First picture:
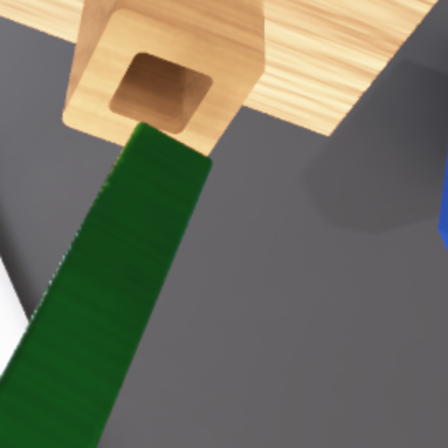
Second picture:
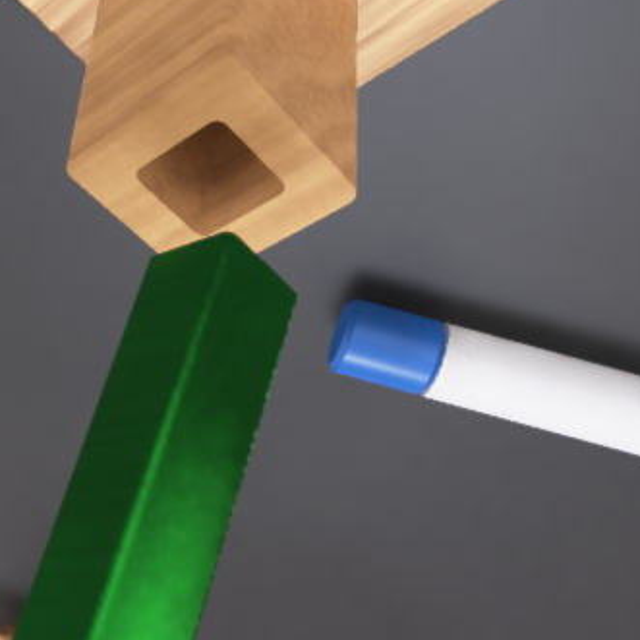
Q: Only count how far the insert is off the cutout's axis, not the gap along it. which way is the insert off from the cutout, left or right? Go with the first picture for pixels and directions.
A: right
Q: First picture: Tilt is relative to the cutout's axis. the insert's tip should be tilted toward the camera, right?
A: yes
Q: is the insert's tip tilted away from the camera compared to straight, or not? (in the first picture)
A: yes
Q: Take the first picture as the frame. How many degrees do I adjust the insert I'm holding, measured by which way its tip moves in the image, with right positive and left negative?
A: -13°
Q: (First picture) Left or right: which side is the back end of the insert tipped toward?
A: Left
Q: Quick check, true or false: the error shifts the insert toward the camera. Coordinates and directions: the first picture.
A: False
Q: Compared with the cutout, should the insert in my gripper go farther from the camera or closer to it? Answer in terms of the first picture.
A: It should go closer to the camera.
